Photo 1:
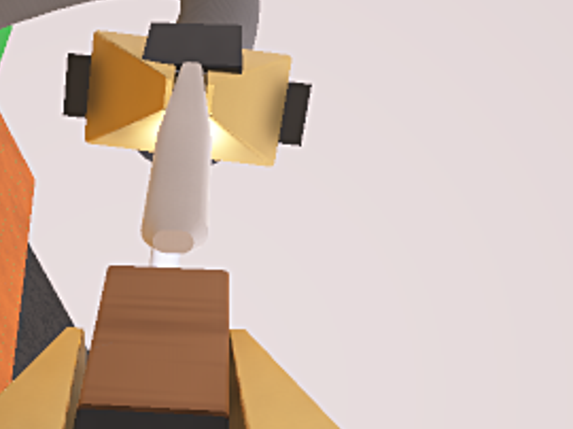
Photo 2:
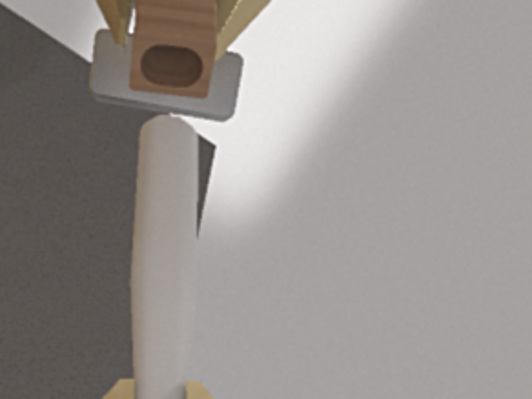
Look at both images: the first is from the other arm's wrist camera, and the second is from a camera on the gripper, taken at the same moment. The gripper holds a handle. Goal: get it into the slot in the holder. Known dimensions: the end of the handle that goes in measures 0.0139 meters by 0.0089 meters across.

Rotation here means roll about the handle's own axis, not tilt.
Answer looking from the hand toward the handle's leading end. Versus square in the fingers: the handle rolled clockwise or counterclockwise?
clockwise

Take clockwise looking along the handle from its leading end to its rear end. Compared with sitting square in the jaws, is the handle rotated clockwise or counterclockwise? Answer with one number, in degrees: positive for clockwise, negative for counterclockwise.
-5

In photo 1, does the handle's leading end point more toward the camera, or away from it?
toward

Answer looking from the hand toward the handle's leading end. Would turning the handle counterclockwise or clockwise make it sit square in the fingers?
counterclockwise

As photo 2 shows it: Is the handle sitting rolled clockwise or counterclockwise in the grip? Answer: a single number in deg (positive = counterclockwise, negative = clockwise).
-5
